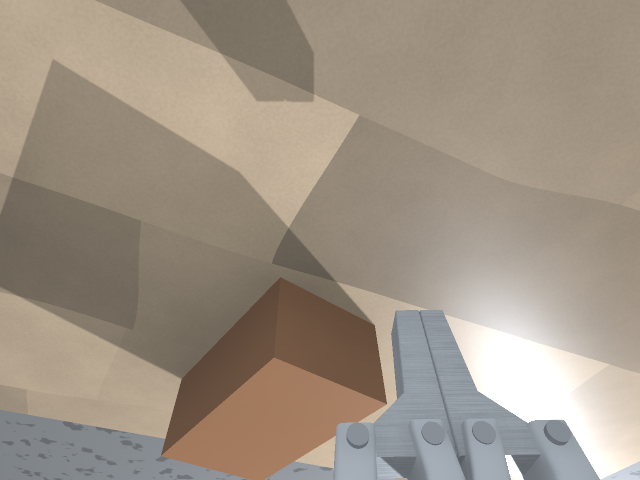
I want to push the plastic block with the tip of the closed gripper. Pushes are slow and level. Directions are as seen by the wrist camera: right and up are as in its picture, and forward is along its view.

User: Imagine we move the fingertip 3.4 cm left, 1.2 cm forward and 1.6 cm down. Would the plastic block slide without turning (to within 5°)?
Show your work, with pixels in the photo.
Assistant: The push goes from (416, 322) to (297, 367).
In the photo, it goes mostly left.
The center of mass is at (269, 389). Projected to the push's height, it's at (266, 417).
The push's line passes above the center of mass.
Pushing left, above the center of mass, turns it counterclockwise.
Answer: No

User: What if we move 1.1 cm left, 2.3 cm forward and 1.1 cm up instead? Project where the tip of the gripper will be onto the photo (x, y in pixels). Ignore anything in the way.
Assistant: (368, 276)
